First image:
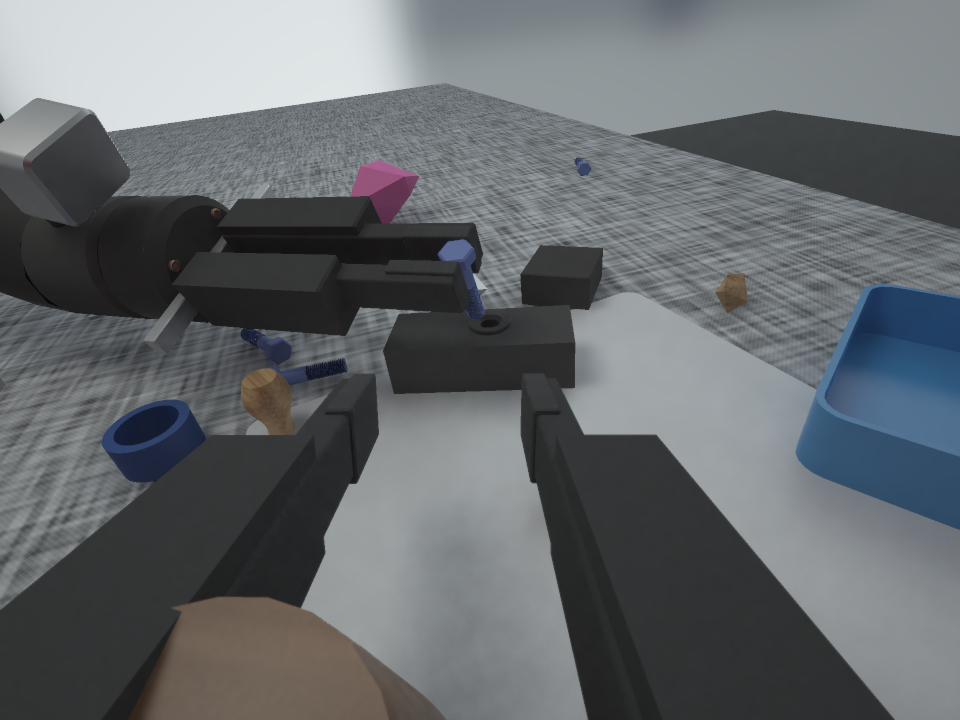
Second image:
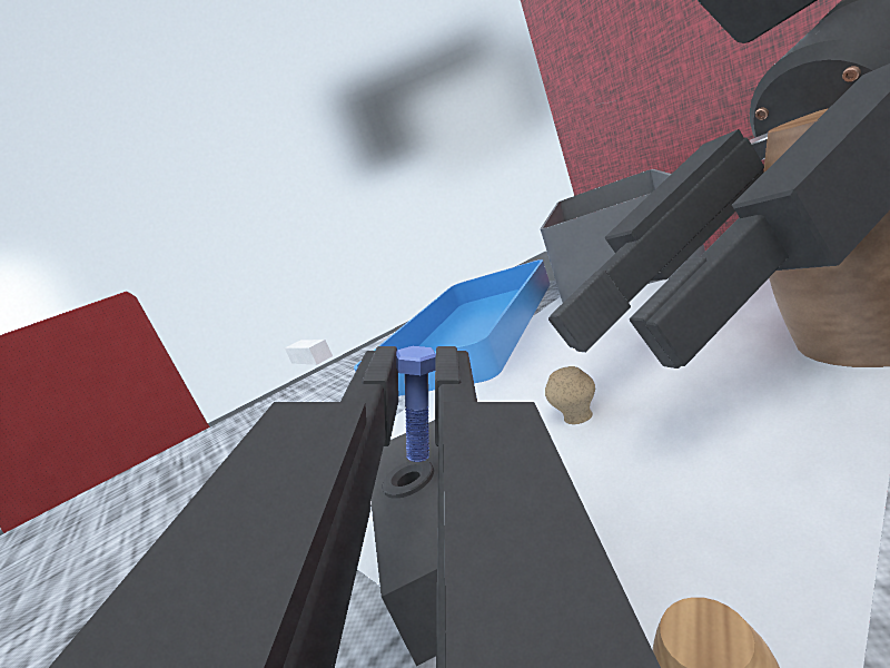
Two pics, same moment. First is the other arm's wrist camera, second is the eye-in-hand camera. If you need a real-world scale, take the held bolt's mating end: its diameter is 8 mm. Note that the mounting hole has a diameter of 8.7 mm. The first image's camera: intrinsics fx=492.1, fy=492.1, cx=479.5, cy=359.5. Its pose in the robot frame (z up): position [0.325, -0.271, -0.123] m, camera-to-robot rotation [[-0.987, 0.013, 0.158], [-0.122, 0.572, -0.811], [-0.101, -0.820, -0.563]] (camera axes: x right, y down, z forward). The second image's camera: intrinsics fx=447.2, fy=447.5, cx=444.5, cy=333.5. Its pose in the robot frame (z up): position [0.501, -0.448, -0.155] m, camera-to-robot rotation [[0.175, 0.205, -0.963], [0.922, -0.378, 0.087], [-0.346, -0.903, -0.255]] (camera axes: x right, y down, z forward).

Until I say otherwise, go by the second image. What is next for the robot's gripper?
Swing the held bolt's top 19° left and 6° to the far side, pivoting on its bottom. Shift the held bolt 0.006 m left and 0.005 m to the far side. Then guide it straight in.
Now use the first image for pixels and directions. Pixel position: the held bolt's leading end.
(476, 313)
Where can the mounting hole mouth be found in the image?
(489, 320)
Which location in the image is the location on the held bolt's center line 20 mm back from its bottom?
(465, 282)
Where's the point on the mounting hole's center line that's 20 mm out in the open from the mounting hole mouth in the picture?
(485, 281)
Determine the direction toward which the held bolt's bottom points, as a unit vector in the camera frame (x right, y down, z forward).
[0.21, 0.57, 0.79]
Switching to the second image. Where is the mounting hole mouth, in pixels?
(406, 475)
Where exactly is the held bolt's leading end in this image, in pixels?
(417, 456)
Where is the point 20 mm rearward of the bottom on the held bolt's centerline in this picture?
(416, 402)
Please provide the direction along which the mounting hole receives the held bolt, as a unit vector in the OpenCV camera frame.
[0.35, 0.90, 0.26]
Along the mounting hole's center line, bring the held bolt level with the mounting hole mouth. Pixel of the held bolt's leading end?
(425, 474)
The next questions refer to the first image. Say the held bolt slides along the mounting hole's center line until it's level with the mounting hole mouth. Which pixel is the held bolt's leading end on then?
(477, 328)
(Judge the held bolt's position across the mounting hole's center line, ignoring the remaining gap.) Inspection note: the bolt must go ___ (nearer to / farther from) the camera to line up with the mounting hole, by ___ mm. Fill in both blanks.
Farther from, 6 mm
